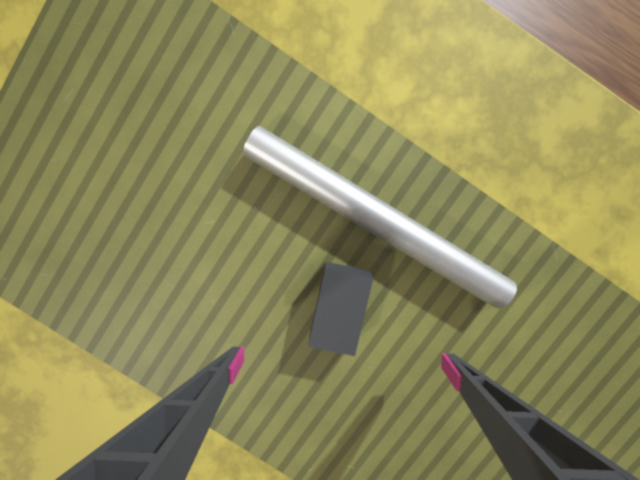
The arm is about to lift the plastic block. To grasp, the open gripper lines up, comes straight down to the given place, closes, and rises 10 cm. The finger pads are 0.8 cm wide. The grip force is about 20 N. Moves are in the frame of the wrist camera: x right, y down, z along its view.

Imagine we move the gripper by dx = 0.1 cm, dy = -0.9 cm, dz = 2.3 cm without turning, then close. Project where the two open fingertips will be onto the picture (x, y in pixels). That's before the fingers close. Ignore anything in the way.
(254, 326) and (428, 332)

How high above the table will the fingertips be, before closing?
0.7 cm

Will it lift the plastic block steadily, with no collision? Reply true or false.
true
